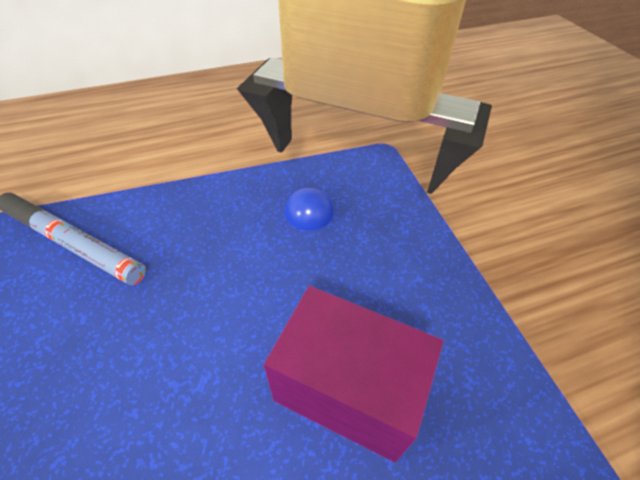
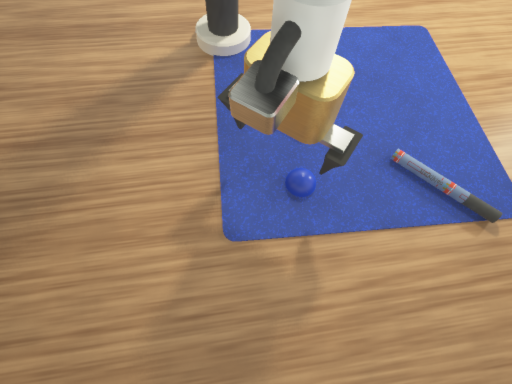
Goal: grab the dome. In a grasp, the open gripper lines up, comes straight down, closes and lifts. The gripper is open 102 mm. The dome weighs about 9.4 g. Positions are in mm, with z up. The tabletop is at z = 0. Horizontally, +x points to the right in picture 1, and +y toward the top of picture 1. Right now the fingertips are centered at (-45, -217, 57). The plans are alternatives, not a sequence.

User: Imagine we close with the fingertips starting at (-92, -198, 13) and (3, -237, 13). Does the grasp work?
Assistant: No

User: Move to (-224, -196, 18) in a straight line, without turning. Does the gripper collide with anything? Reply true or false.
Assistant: false
